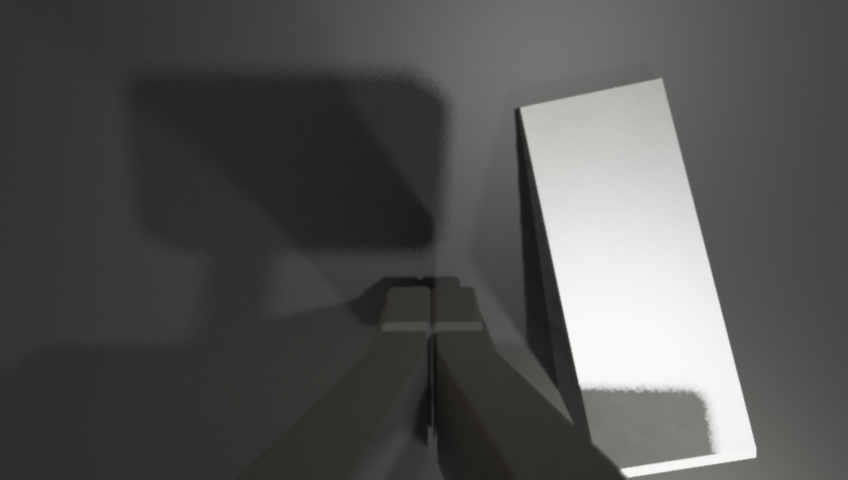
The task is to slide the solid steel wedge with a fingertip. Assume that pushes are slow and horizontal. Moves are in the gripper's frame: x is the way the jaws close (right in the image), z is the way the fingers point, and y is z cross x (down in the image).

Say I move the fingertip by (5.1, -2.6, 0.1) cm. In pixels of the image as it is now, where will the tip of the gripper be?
(673, 228)

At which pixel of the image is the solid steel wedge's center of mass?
(624, 305)

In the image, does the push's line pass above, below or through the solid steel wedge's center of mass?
Above it

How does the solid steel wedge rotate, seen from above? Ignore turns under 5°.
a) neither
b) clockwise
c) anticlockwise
b
